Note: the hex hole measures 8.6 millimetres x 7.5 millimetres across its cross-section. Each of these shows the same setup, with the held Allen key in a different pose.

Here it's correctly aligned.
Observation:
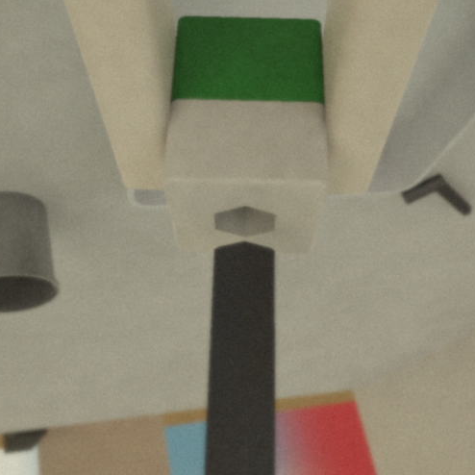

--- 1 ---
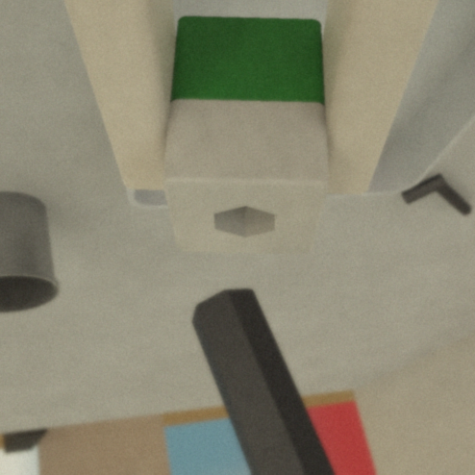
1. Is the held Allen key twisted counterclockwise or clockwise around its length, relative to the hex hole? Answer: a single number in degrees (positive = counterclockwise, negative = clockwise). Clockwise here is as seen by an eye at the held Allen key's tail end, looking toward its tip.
-10
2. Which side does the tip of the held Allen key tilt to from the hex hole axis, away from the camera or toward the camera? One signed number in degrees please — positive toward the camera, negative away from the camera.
-1
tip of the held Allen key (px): (220, 302)
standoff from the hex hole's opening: 10 mm

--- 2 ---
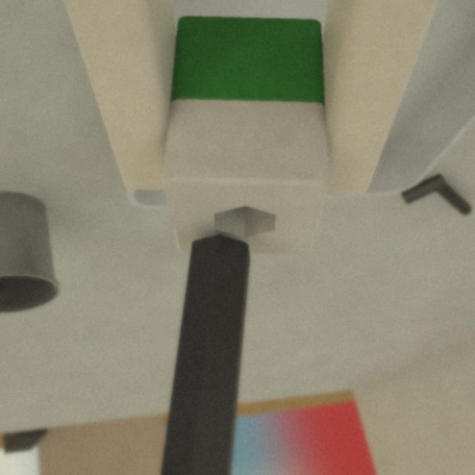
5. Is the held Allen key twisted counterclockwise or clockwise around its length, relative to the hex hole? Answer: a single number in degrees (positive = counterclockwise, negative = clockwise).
5
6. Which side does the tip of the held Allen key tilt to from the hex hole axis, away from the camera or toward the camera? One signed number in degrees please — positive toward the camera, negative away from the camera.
0
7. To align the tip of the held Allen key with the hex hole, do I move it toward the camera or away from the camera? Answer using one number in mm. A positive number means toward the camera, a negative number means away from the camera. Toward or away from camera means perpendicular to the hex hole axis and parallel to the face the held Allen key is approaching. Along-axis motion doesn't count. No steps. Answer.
4
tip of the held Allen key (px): (222, 246)
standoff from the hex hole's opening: 1 mm
